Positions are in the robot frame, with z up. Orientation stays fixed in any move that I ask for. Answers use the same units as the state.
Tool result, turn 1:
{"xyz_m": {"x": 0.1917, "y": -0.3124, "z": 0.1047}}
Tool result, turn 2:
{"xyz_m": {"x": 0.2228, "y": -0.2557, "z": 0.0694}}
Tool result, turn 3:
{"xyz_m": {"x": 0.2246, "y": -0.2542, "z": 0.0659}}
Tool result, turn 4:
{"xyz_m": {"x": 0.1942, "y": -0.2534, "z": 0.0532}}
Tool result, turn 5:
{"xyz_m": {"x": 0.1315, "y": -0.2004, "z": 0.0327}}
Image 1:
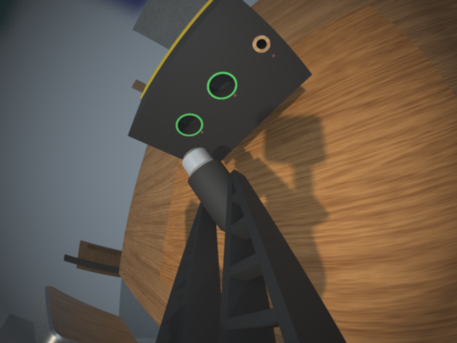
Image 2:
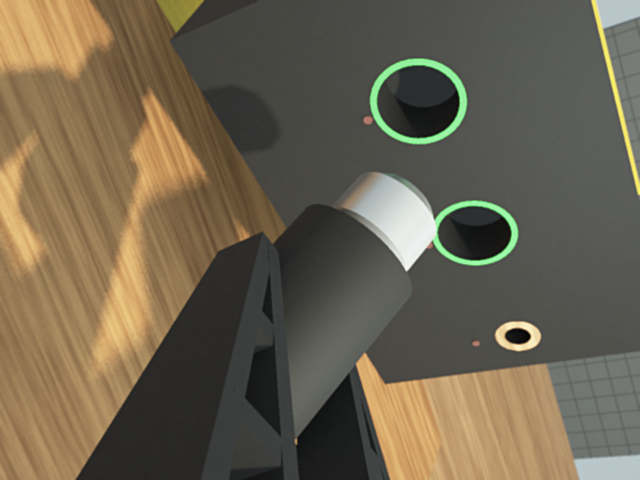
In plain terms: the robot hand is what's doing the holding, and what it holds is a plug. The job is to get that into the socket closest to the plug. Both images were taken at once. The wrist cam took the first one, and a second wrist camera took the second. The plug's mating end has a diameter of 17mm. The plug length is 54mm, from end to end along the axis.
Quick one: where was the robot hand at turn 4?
{"x": 0.1942, "y": -0.2534, "z": 0.0532}
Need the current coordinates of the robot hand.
{"x": 0.1315, "y": -0.2004, "z": 0.0327}
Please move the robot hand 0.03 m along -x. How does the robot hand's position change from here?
{"x": -0.0300, "y": 0.0000, "z": 0.0000}
